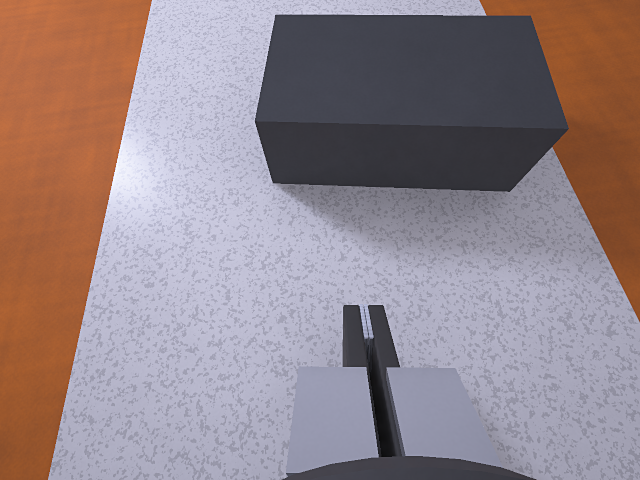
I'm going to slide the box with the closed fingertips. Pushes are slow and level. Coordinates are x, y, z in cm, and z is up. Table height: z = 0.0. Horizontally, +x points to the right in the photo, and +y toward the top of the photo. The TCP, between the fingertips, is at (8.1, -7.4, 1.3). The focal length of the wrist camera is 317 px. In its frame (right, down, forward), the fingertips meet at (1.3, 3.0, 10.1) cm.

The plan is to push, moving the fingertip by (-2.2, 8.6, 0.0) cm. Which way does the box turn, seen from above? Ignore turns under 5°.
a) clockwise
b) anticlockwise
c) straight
a
